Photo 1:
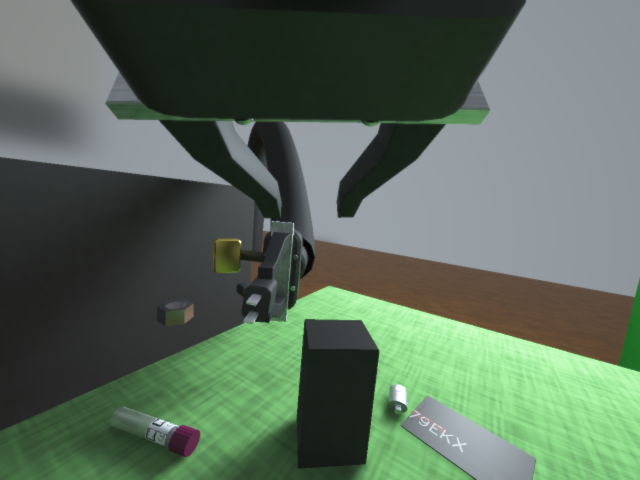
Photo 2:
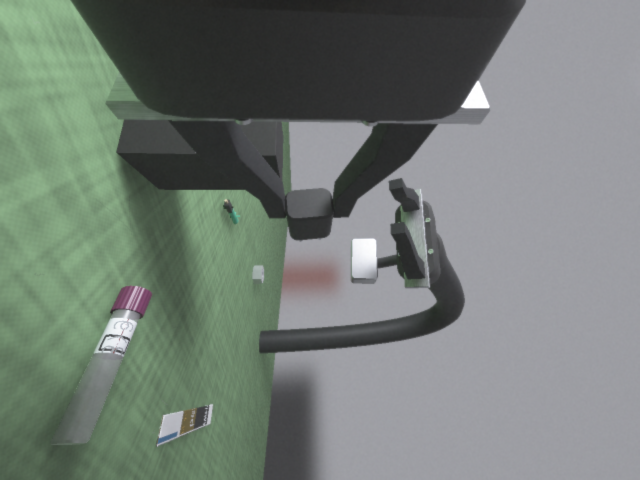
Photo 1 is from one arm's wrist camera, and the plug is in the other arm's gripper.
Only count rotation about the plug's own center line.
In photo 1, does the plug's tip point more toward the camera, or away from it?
Toward

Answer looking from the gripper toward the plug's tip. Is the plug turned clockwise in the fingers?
No

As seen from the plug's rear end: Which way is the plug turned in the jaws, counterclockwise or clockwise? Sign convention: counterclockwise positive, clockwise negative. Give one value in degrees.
5.1
